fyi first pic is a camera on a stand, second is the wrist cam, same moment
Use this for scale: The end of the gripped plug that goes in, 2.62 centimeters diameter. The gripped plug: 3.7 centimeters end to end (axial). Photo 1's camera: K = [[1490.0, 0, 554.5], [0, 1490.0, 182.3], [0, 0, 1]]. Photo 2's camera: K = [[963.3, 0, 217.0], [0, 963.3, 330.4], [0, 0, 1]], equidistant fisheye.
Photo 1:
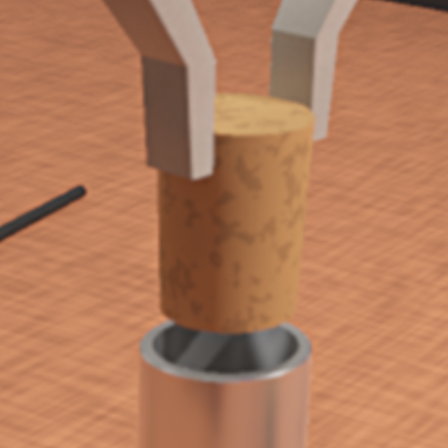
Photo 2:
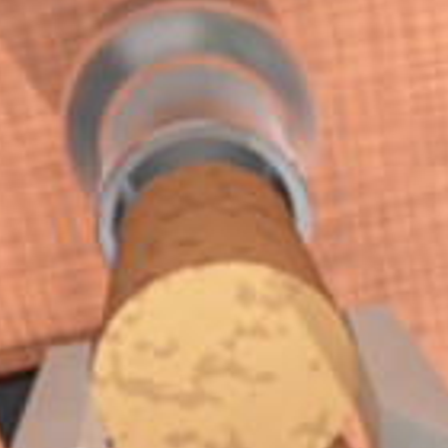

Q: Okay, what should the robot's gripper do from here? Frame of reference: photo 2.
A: It's lined up and straight, so push it straight in.
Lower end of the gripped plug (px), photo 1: [228, 306]
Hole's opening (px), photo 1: [226, 343]
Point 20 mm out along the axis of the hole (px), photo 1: [230, 242]
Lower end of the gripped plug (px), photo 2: [206, 246]
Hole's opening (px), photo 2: [204, 225]
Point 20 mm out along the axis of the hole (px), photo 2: [212, 284]
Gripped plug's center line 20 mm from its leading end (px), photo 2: [215, 311]
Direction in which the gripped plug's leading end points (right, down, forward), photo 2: [-0.06, -0.47, 0.88]
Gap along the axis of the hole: 8 mm
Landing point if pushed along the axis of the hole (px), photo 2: [203, 226]
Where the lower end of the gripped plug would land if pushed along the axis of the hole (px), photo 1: [227, 343]
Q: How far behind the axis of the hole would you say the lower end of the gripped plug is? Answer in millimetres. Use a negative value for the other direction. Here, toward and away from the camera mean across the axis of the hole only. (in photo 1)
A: 0
